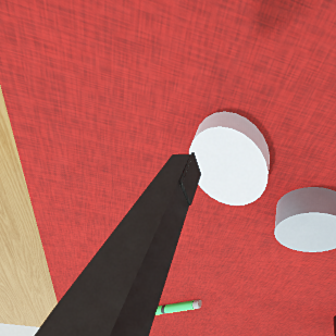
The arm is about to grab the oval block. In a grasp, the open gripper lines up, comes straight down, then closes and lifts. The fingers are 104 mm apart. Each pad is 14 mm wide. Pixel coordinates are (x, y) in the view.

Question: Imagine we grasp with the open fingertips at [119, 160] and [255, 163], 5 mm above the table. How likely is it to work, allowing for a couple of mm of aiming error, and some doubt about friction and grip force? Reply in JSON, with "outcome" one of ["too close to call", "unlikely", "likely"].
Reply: {"outcome": "unlikely"}
